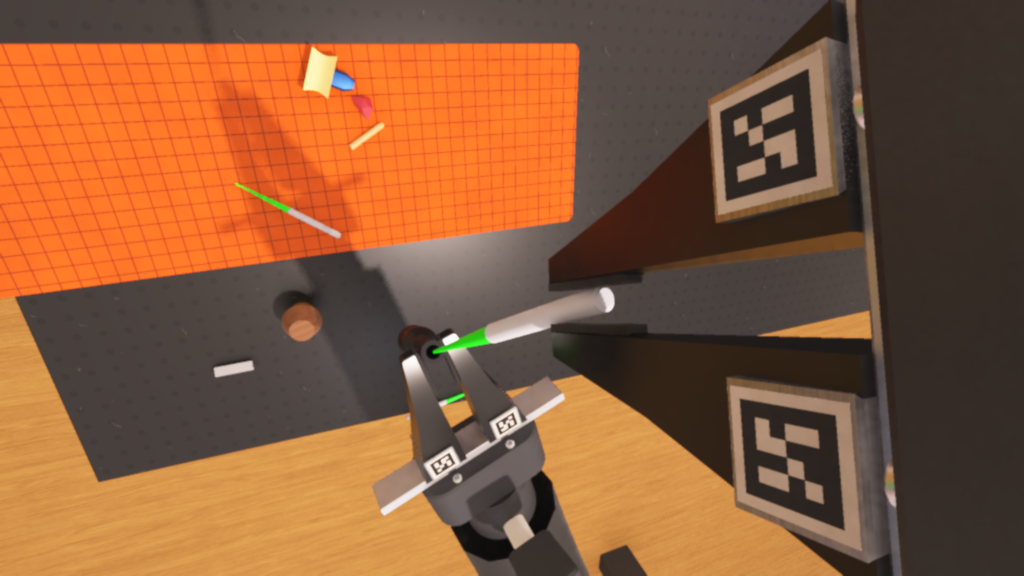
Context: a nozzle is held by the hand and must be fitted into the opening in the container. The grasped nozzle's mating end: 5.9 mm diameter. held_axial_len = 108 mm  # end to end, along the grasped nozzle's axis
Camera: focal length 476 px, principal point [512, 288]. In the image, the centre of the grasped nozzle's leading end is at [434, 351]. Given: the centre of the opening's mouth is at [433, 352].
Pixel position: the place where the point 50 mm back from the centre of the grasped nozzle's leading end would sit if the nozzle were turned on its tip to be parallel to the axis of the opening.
[453, 363]
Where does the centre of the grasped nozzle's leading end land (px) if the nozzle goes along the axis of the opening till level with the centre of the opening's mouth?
[431, 350]
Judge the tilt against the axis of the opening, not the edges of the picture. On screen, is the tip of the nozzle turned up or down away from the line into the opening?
down
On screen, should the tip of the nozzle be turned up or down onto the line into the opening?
up
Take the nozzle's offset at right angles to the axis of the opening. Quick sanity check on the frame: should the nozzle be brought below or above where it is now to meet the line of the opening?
Below
